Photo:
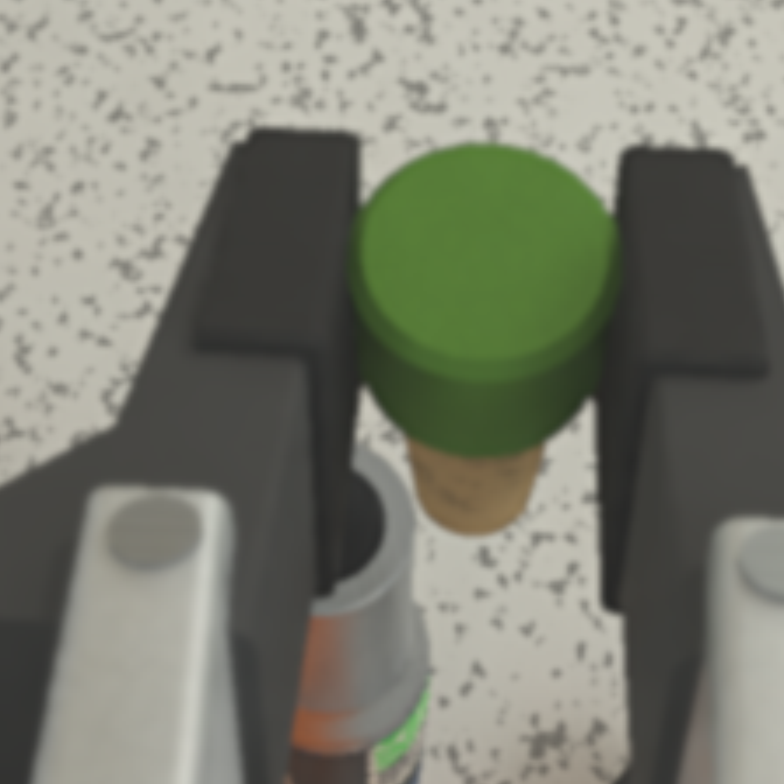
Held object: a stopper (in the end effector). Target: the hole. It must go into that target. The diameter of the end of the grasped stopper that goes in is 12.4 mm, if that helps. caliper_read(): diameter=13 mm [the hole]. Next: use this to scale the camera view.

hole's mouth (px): x=320, y=522
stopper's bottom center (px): x=473, y=480
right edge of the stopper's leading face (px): x=533, y=480
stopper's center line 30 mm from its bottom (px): x=481, y=317
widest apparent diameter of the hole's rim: 134 px
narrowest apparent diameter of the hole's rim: 125 px
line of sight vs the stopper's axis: 22 degrees
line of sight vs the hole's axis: 20 degrees
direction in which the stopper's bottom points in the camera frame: [-0.01, 0.43, 0.90]
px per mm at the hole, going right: 10.3
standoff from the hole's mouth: 19.7 mm
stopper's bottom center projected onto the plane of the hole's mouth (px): x=463, y=555
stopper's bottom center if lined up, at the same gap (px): x=311, y=443
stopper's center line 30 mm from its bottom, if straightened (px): x=495, y=317
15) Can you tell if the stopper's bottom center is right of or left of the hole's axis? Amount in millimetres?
right, 13.9 mm
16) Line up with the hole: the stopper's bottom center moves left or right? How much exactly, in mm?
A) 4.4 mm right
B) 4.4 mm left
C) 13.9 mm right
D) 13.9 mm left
D
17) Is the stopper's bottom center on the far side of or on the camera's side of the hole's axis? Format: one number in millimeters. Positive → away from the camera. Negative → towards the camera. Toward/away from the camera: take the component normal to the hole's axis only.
-3.4
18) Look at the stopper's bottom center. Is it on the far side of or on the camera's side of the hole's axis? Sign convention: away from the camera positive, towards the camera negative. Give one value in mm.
-3.4
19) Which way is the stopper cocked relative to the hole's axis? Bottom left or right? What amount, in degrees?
right, 2 degrees
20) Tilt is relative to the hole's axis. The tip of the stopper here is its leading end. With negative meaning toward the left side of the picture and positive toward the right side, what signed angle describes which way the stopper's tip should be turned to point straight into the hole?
-2°
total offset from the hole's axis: 14.3 mm
